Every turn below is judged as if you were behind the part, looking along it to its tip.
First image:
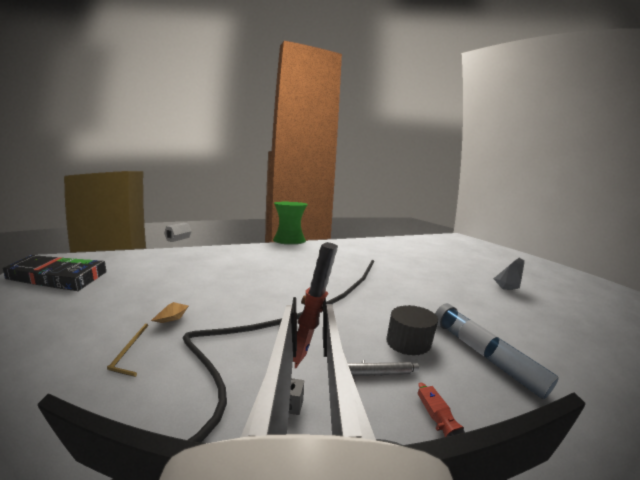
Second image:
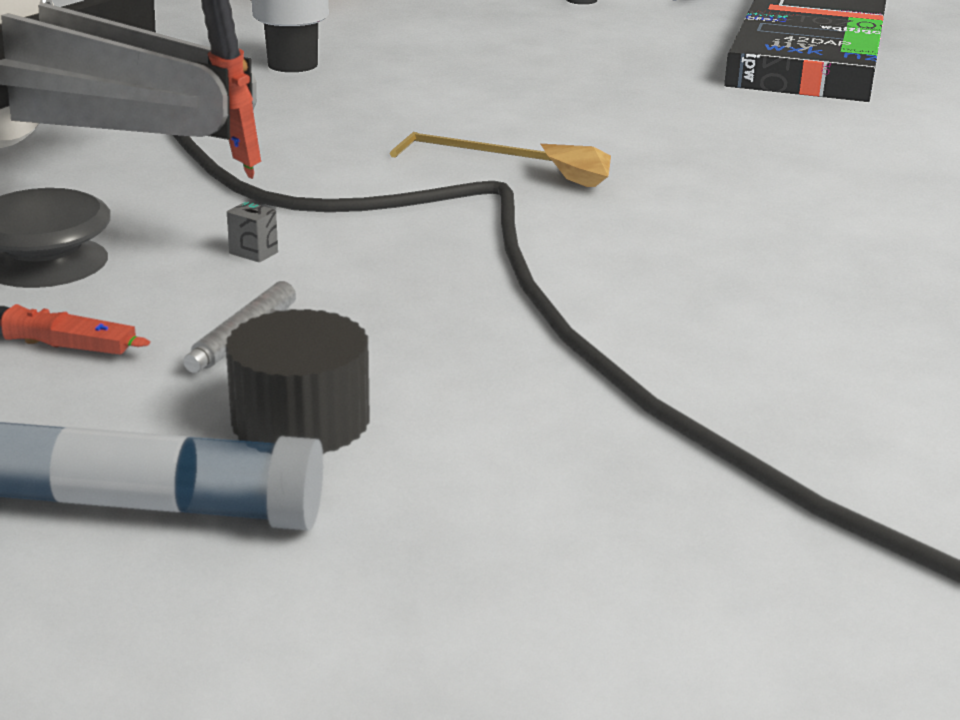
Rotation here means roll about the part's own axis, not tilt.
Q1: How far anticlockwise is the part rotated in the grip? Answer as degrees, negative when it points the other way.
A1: -21.9
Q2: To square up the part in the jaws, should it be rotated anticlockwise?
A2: Yes
